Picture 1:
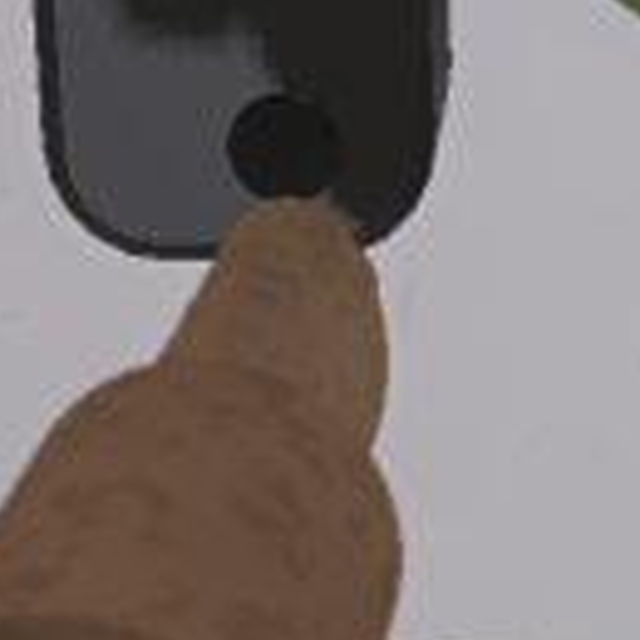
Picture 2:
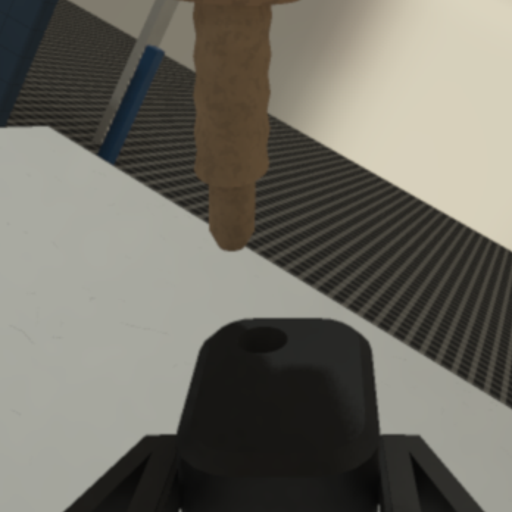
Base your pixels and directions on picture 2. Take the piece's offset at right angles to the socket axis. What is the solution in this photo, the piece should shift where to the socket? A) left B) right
B
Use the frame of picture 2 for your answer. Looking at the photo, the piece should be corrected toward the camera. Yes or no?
Yes
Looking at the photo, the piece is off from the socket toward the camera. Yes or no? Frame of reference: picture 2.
No
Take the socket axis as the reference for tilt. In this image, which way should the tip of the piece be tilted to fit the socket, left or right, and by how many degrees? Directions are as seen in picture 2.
Right, 3 degrees
